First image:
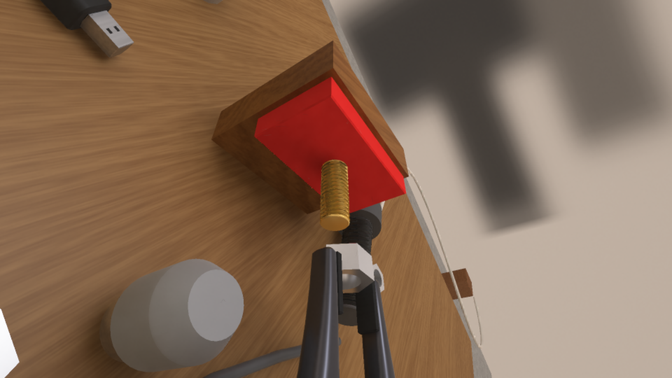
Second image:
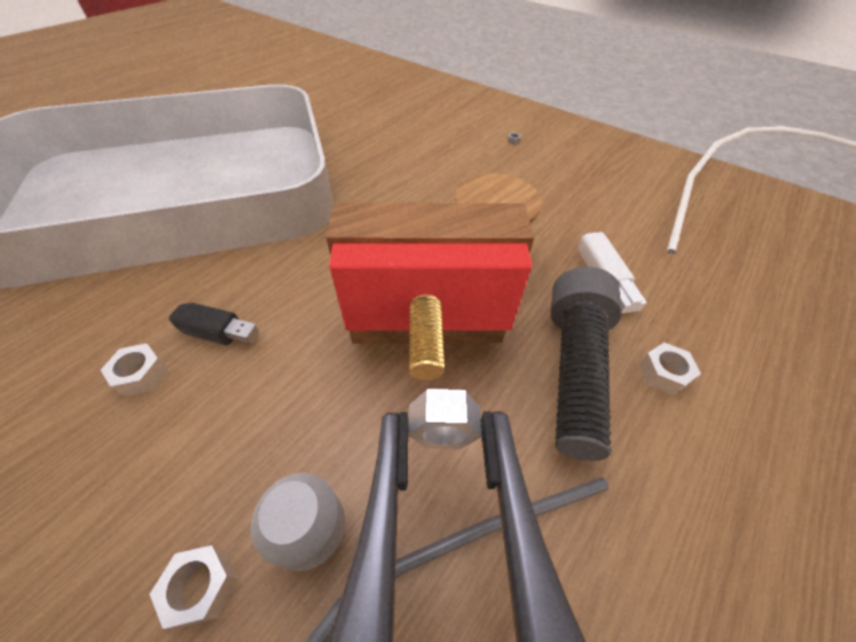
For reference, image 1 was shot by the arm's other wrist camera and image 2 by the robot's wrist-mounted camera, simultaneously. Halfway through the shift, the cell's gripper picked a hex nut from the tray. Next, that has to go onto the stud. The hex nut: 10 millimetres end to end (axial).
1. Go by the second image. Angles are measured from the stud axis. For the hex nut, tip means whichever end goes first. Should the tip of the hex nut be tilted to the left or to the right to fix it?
The tip should be tilted to the left.

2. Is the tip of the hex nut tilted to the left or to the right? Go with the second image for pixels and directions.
The tip is tilted to the right.
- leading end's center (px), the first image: [342, 256]
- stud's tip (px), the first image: [334, 223]
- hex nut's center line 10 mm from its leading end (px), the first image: [343, 281]
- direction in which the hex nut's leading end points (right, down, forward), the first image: [-0.02, -0.75, 0.66]
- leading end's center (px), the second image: [444, 404]
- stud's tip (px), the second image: [427, 372]
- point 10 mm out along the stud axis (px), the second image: [427, 399]
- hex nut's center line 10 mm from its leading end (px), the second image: [444, 435]
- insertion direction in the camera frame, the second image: [-0.02, -0.79, 0.61]
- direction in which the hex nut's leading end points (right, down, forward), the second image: [0.02, -0.76, 0.65]
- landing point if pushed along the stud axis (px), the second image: [442, 372]
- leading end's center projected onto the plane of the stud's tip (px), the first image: [341, 229]

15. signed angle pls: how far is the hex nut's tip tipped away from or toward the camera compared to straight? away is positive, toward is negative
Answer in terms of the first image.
+3°
